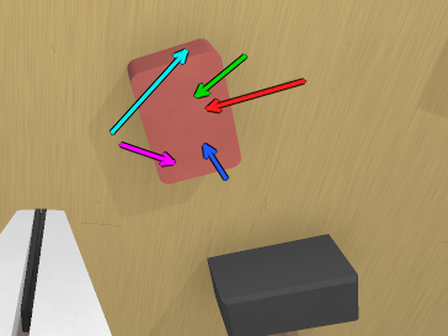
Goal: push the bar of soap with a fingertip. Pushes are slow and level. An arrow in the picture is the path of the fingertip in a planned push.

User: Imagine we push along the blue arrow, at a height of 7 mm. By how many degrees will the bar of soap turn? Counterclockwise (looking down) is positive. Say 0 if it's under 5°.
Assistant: 0

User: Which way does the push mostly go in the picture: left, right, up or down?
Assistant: up
